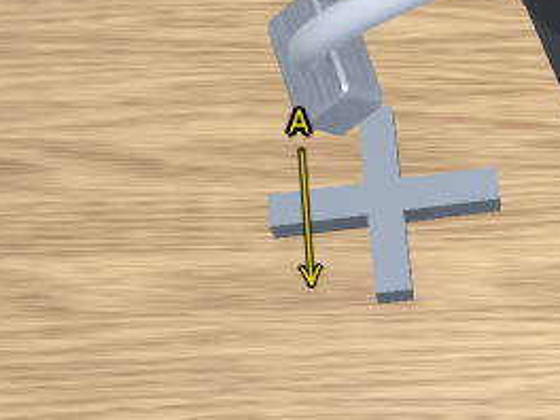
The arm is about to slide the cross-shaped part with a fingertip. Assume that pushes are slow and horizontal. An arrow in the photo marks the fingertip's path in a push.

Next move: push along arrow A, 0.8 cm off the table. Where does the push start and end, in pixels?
From [301, 150] to [311, 283]

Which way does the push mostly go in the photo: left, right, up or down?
down

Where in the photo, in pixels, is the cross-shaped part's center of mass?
[385, 202]

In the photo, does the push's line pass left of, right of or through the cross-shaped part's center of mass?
Left of it

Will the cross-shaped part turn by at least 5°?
Yes.
